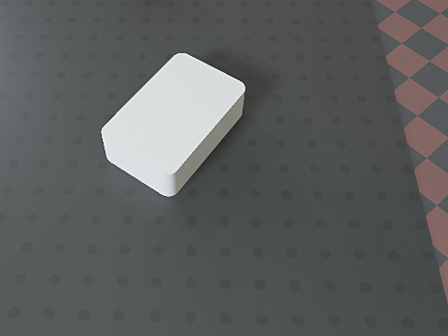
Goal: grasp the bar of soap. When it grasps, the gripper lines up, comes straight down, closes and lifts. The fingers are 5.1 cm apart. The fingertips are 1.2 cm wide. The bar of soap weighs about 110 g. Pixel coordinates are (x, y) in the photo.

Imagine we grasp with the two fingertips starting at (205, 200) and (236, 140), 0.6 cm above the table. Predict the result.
The fingers miss it, and close on air.
